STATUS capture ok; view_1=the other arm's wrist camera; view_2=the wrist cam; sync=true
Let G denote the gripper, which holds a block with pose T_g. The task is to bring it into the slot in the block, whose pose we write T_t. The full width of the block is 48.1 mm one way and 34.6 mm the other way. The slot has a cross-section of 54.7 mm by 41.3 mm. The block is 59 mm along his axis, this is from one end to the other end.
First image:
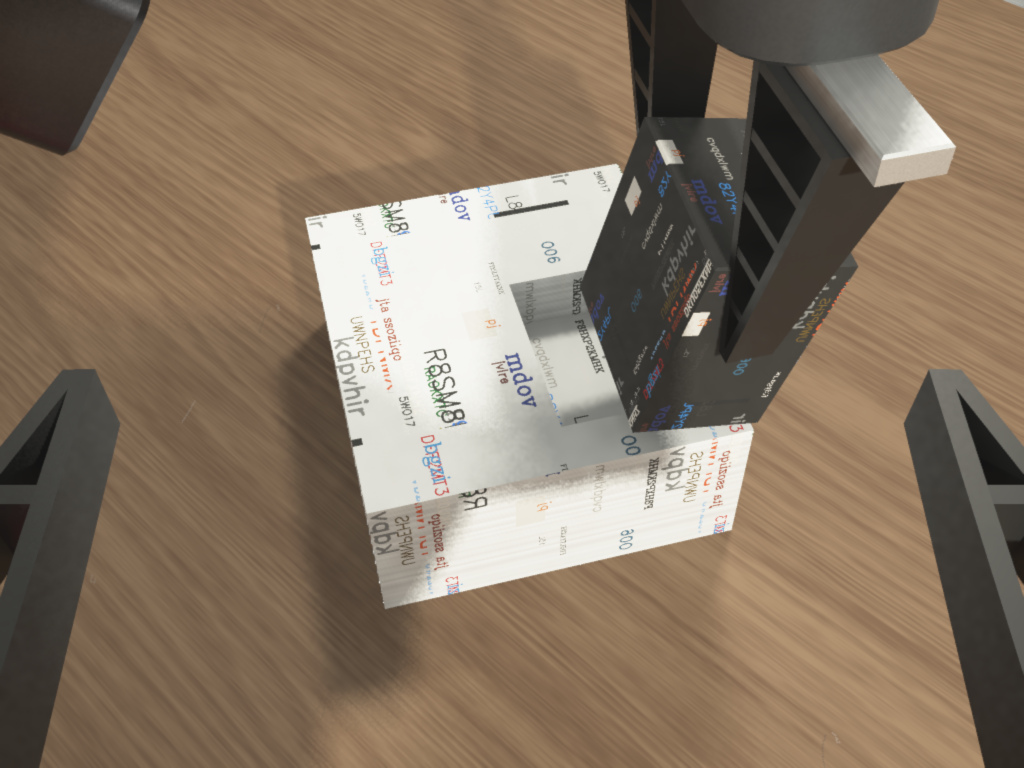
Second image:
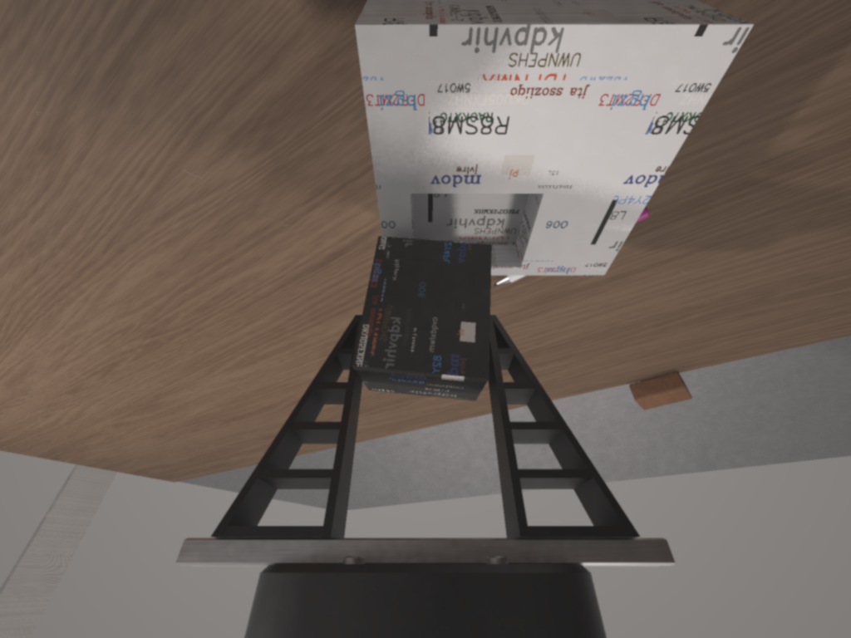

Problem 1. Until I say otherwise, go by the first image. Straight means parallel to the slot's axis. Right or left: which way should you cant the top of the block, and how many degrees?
Left, 13 degrees

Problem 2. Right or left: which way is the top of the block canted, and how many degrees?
Right, 13 degrees

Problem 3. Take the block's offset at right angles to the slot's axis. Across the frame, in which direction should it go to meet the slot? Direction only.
left

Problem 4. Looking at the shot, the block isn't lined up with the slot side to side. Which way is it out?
Right

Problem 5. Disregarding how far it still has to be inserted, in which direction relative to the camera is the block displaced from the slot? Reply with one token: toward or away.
toward

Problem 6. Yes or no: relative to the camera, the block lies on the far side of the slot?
No
